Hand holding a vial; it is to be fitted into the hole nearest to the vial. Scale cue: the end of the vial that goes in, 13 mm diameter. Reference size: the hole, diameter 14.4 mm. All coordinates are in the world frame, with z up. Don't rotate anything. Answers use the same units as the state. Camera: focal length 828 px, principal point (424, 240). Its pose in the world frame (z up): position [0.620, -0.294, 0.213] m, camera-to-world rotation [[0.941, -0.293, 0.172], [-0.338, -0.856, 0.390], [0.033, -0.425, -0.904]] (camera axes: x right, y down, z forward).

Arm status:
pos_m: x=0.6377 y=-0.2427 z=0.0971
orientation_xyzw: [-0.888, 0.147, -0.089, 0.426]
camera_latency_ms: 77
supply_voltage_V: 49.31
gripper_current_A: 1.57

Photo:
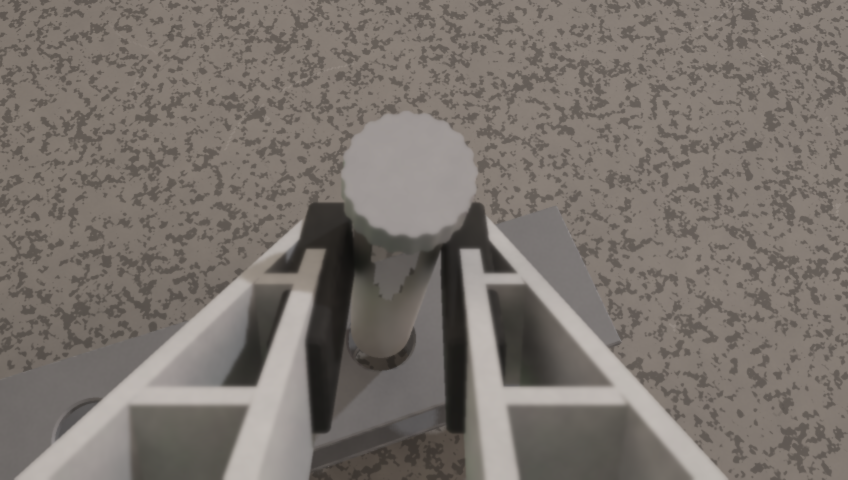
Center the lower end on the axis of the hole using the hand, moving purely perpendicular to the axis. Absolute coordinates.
x=0.6374 y=-0.2438 z=0.0971
